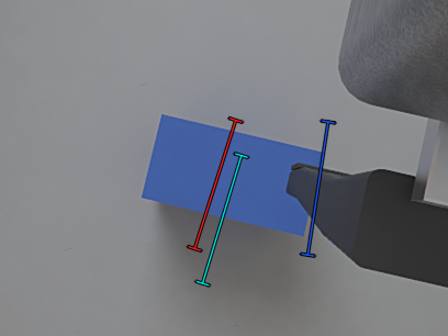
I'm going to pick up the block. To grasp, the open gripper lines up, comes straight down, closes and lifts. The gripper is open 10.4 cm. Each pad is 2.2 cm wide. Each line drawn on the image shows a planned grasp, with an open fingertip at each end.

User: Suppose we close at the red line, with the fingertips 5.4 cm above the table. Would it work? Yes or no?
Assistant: Yes
